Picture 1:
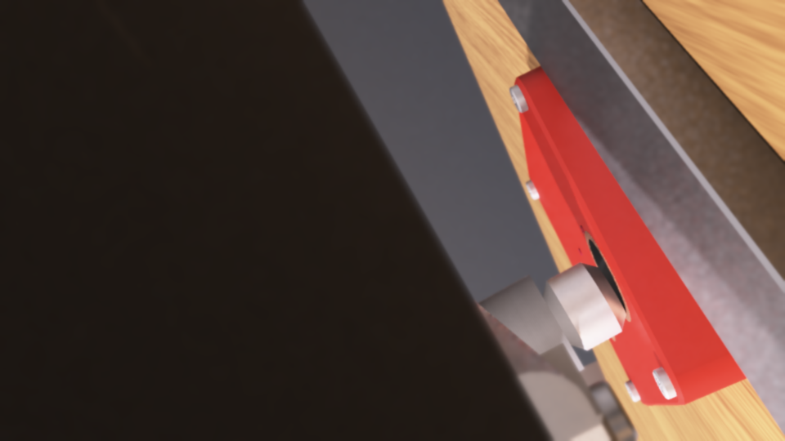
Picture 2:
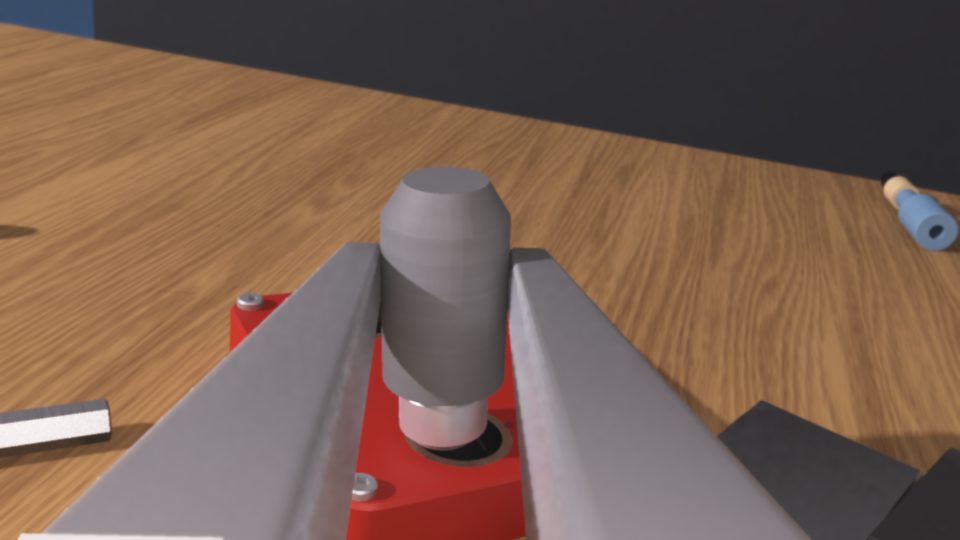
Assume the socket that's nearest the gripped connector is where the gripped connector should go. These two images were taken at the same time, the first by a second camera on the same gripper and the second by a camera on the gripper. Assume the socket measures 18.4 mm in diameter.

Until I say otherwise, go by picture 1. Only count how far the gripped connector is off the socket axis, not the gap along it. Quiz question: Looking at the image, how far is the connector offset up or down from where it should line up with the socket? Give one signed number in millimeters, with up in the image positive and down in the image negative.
-3 mm

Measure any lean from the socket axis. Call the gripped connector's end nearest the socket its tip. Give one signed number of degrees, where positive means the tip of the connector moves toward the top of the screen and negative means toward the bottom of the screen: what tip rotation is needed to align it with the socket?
-4.8

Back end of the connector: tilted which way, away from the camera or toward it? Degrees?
Away from the camera, 1.8°

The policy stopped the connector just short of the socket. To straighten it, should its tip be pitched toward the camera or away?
Its tip should be pitched away from the camera.
